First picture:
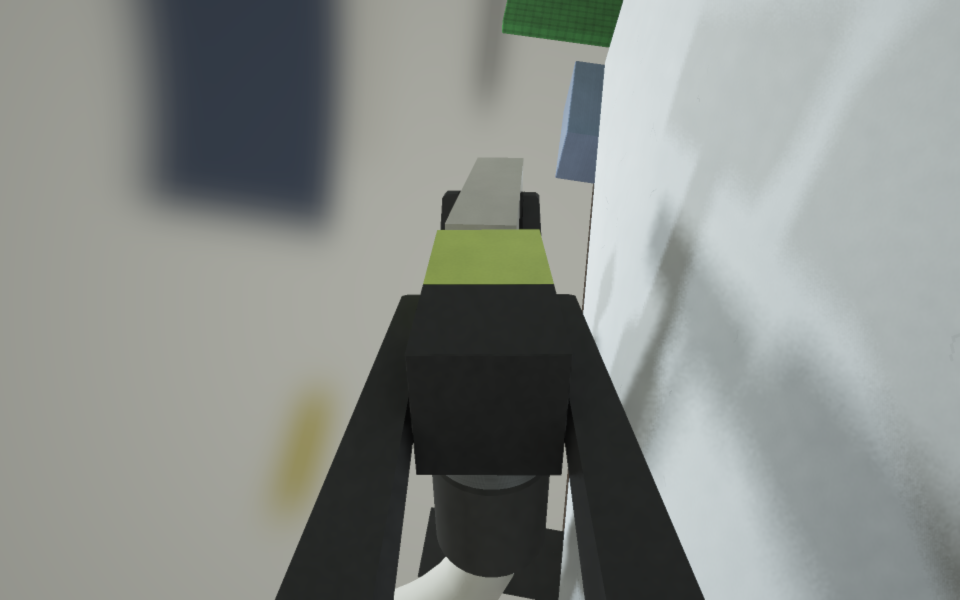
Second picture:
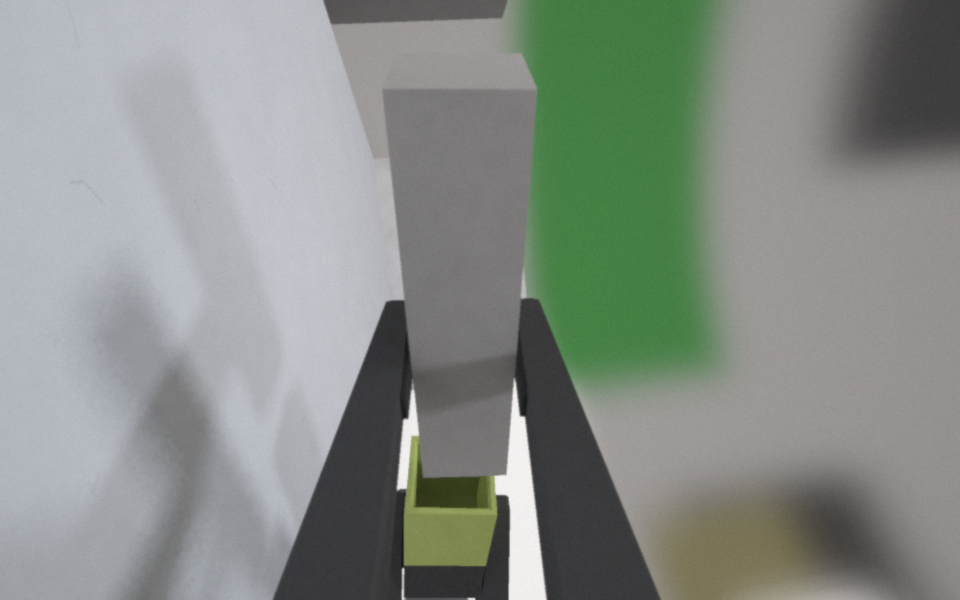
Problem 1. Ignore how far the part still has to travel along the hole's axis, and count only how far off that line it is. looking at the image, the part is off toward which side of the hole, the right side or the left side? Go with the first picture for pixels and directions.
the left side
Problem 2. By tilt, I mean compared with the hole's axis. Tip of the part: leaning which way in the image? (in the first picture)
Left
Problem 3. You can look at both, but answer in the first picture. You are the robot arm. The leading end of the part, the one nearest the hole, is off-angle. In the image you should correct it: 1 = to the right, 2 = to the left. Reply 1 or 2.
1
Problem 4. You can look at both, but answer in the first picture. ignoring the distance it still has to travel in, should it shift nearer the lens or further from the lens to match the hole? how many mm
nearer the lens, 4 mm
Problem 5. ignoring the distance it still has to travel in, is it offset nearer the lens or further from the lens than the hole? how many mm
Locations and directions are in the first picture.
further from the lens, 4 mm
